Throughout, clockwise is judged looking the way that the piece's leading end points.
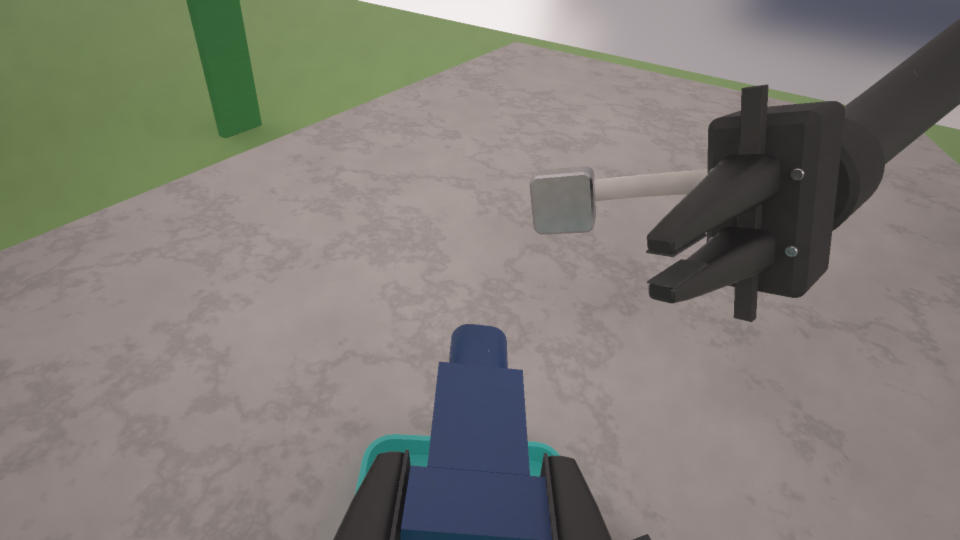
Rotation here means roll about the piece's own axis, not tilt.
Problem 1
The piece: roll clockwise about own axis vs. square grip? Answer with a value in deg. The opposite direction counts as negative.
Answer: 6
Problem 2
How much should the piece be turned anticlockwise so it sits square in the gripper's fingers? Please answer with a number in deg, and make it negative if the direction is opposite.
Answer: 6
